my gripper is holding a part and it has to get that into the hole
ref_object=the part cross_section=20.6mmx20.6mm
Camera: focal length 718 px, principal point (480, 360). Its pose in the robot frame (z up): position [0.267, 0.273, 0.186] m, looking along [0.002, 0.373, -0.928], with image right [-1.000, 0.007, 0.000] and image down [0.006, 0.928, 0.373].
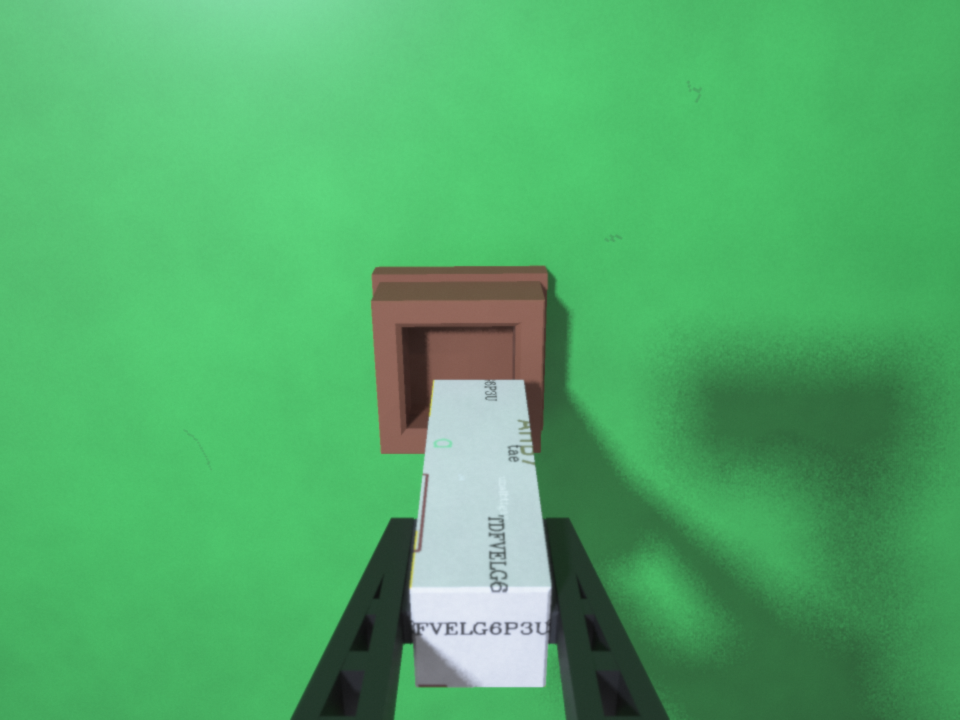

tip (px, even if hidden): (478, 417)
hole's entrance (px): (459, 380)
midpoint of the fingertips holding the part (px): (480, 532)
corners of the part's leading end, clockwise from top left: (435, 380), (521, 380), (519, 452), (438, 453)
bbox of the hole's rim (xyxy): [400, 327, 515, 431]
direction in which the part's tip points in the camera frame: [-0.01, -0.43, 0.90]
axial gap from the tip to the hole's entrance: 9.7 mm
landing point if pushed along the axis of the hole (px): (478, 400)
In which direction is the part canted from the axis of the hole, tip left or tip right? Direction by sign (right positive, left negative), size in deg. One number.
-1
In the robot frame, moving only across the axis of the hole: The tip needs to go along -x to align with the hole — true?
no
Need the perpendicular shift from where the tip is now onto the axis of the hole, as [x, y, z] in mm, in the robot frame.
[4.7, -5.2, 0.0]
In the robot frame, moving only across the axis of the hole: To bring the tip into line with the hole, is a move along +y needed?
no
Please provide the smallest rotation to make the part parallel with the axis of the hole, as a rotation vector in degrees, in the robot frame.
[4, 0, 0]
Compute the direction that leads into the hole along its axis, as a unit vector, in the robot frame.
[0.00, 0.00, -1.00]
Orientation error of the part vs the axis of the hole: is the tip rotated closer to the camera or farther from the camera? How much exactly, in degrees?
closer, 4°
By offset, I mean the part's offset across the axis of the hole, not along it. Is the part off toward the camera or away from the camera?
away from the camera
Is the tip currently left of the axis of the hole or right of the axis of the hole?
right
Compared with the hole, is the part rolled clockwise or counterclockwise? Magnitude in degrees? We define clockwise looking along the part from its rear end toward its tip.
0°
